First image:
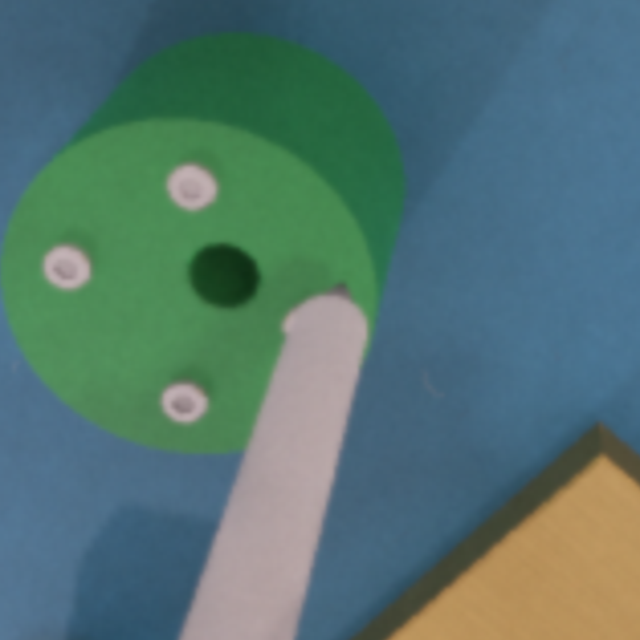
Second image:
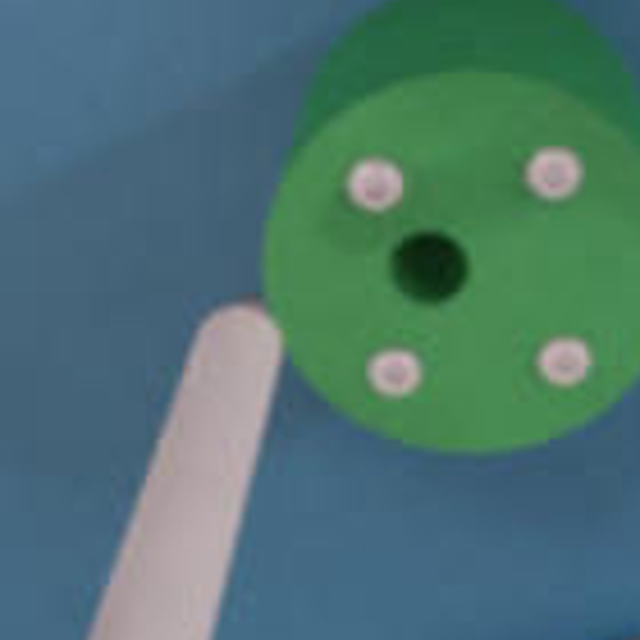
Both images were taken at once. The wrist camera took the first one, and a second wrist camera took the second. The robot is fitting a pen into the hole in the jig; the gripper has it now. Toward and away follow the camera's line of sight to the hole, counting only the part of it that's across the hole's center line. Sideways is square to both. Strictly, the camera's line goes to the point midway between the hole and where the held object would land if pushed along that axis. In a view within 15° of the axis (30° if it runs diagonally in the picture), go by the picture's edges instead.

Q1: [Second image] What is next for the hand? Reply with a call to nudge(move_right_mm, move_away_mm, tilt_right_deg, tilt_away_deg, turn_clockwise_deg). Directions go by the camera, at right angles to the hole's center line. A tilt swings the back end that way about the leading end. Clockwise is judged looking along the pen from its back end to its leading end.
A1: nudge(16.5, 0.2, 0, 0, 0)
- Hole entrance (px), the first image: (223, 277)
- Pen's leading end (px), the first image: (342, 284)
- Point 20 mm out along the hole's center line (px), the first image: (184, 358)
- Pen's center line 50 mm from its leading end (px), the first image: (260, 562)
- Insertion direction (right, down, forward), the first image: [-0.03, -0.37, 0.93]
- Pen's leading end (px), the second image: (255, 294)
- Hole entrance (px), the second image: (428, 270)
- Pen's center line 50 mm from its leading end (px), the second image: (159, 608)
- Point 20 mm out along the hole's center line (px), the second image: (422, 358)
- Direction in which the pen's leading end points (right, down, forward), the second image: [-0.03, -0.36, 0.93]
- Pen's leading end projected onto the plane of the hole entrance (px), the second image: (271, 241)
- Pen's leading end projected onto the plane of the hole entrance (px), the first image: (357, 237)
